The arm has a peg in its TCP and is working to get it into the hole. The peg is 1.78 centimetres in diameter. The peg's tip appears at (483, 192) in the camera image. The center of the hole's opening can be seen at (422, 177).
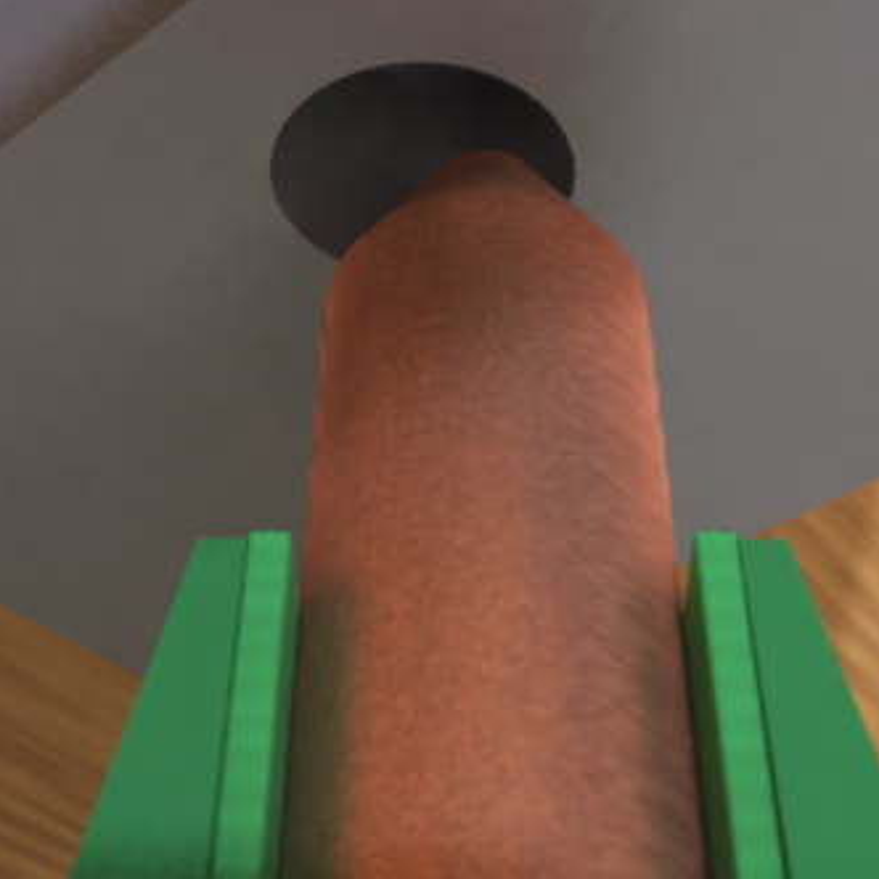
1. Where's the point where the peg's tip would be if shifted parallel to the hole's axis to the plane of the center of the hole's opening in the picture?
(483, 176)
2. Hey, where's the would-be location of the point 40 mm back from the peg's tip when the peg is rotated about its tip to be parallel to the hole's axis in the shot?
(487, 837)
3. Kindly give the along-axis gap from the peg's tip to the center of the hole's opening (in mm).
1.4 mm
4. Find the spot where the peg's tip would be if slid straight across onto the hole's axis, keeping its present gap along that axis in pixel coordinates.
(422, 193)
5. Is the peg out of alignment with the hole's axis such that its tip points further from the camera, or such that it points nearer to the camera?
Further
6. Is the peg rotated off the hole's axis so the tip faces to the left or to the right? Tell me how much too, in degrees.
Left, 0.2°
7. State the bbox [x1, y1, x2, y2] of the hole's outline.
[271, 62, 575, 279]
